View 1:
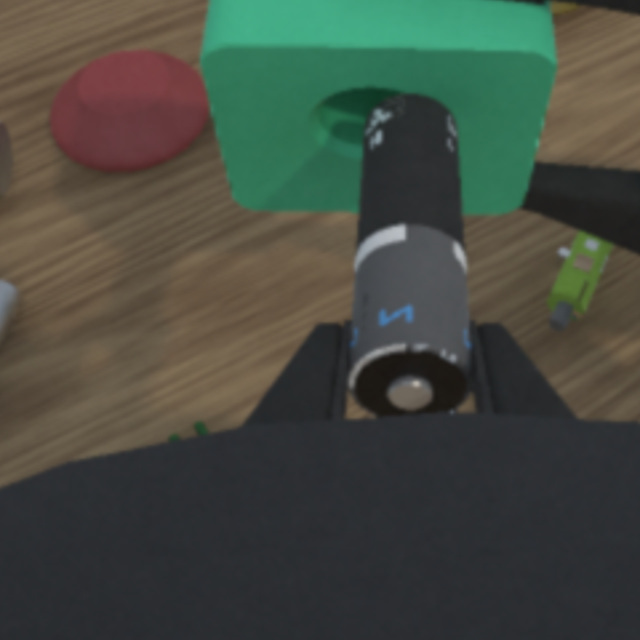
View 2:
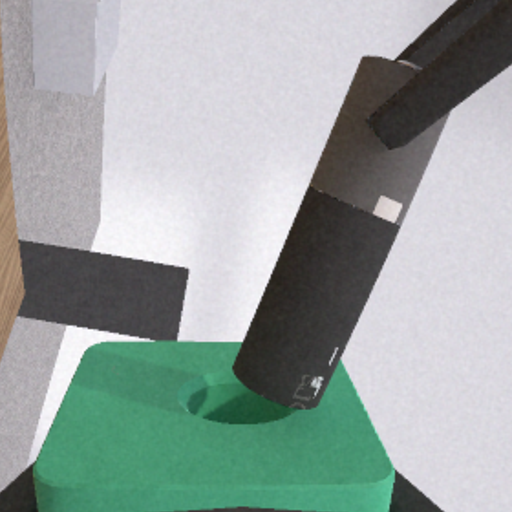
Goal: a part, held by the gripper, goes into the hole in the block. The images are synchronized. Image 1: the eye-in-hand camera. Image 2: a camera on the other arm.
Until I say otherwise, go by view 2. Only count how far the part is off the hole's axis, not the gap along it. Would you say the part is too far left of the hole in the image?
No
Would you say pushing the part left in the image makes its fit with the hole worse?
No
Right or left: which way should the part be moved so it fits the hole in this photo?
left
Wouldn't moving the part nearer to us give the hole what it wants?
No
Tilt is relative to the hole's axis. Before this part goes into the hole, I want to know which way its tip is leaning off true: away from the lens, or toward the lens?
Toward the lens
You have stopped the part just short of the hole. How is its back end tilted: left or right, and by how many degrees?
Right, 20°
